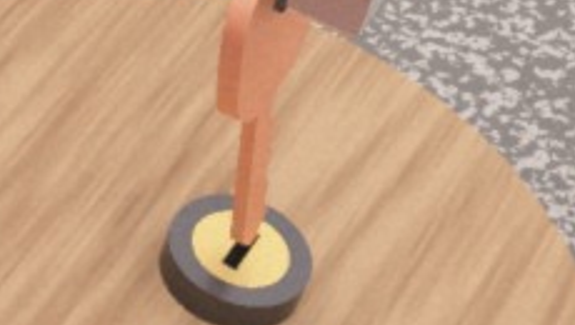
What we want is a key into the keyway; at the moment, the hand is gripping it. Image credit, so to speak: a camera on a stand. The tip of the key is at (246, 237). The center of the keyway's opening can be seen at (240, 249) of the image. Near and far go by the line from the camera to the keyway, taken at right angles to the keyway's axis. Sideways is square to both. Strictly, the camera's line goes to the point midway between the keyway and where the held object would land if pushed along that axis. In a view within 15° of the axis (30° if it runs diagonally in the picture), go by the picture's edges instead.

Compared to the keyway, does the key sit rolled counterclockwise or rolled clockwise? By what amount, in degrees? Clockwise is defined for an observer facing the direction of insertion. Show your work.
Across its tip, its midline runs from (240, 234) to (253, 239)
Matched to the keyway, that would run from (240, 234) to (253, 239)
So it's rolled about 0°
Answer: 0 degrees
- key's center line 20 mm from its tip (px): (258, 136)
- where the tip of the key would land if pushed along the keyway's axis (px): (241, 249)
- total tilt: 11 degrees
